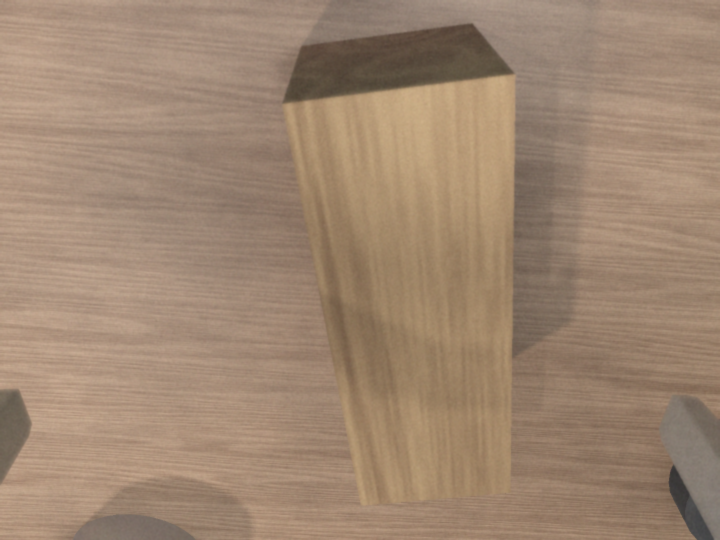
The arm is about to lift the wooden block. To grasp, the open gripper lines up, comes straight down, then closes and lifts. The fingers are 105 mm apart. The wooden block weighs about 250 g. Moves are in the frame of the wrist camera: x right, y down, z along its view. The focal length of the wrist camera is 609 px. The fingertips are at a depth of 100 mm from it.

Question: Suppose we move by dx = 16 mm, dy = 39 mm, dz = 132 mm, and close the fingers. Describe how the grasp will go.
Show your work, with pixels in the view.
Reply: Open fingertips: [257, 431] and [532, 433]
Their height above the table: 29 mm
Way in: clear.
The fingers overlap it by 28 mm from their tips.
Width at the pads: 51 mm
Once gripped, the pads press on it head-on.
Weight: about 250 g
Center of mass: [412, 283], 70 mm horizontally from the middle of where it's gripped
The pads can hold that.
Answer: It's held firmly, and lifts cleanly.
